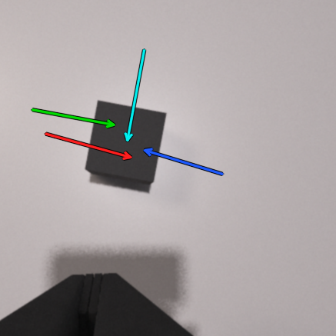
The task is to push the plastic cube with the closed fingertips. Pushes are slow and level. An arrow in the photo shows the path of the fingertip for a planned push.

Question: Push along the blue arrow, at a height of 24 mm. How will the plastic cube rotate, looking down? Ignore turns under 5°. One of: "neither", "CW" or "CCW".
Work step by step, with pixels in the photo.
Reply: The push goes from (222, 173) to (144, 150).
In the photo, it goes mostly left.
The center of mass is at (125, 146).
The push's line passes through the center of mass.
Pushing left, through the center of mass, slides it with almost no turn.
Answer: neither
